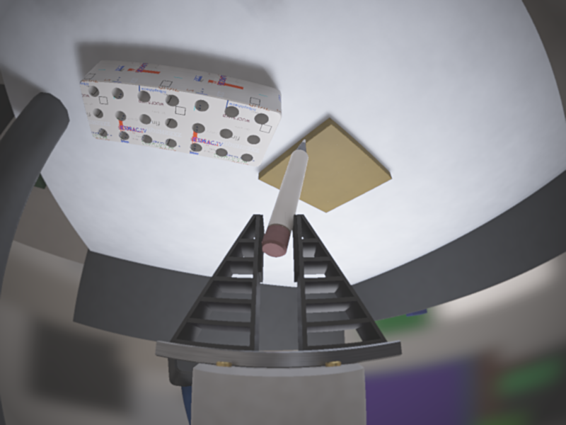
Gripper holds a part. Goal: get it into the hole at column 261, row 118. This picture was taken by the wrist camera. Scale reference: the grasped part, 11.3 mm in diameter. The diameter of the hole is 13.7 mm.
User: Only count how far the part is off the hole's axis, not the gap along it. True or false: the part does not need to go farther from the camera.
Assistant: False
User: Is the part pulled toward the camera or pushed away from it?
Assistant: pulled
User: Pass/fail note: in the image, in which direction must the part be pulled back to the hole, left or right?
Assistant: Left
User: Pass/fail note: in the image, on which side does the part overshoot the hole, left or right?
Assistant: Right
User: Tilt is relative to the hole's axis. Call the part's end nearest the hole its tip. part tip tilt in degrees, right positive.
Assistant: 12
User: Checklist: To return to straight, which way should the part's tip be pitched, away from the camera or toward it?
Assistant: The tip should be pitched 18° toward the camera.
